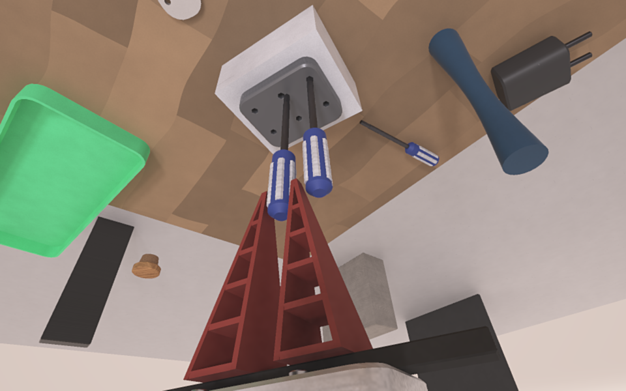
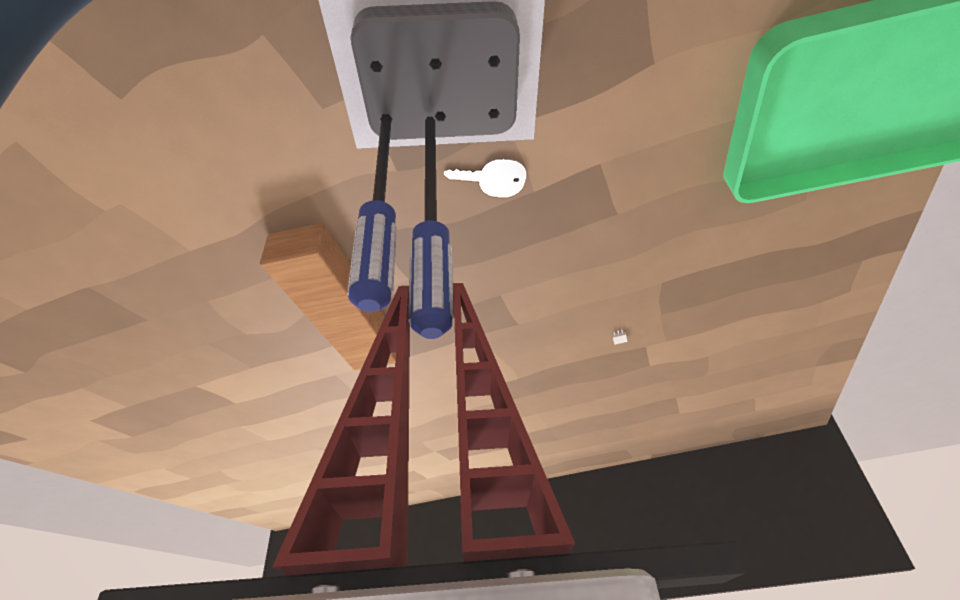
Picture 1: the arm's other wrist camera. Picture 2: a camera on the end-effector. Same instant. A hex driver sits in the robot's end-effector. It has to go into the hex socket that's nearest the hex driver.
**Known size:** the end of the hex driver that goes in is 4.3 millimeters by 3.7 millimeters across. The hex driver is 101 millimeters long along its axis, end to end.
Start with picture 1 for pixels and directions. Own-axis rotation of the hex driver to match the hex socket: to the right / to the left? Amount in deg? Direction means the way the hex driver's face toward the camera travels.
left, 1°
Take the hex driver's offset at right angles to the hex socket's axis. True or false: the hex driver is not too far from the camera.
True
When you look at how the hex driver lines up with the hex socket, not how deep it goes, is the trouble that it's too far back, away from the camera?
No
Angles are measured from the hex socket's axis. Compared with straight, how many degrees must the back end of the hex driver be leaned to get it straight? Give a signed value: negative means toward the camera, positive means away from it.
+2°
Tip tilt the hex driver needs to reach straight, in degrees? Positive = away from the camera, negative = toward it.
-2°
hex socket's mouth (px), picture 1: [281, 95]
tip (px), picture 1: [286, 96]
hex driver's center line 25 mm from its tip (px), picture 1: [285, 118]
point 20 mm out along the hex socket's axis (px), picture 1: [280, 113]
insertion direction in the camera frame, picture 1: [-0.06, -0.76, 0.64]
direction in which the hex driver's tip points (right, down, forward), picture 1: [-0.04, -0.74, 0.68]
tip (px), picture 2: [430, 120]
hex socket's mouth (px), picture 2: [440, 116]
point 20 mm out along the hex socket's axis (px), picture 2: [441, 145]
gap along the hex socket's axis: 3 mm
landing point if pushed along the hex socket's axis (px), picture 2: [430, 115]
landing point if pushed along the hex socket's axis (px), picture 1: [286, 93]
